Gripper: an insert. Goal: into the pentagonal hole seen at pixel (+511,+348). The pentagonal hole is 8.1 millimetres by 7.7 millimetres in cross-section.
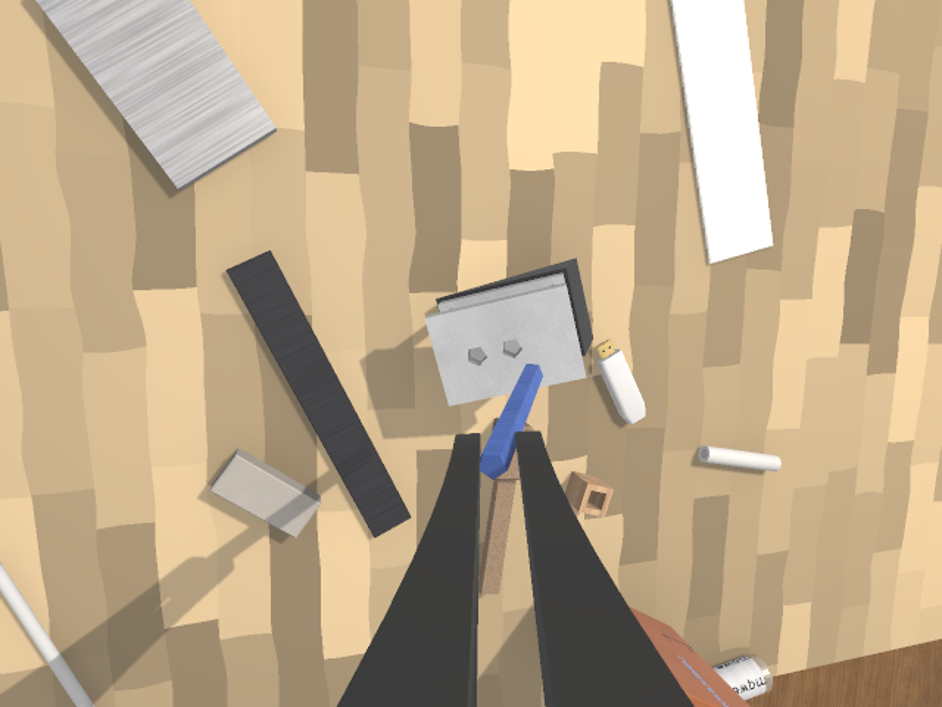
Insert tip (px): [532, 372]
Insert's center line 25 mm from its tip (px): [522, 396]
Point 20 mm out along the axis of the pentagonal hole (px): [509, 361]
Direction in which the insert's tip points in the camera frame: [0.23, -0.27, 0.94]
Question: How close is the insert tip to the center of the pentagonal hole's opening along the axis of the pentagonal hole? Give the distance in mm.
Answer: Can't tell exactly when looking along the axis: about 13 to 37 mm. A look from the side would help.
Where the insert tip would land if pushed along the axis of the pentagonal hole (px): [533, 348]
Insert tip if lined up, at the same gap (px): [507, 371]
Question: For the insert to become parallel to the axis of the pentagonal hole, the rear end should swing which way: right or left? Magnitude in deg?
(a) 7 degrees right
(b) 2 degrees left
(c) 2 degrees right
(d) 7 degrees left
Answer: a
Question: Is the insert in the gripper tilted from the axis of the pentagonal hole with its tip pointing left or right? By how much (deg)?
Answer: 7 degrees right
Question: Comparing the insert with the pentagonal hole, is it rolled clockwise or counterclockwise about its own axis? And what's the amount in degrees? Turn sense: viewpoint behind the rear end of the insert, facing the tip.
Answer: 11 degrees clockwise
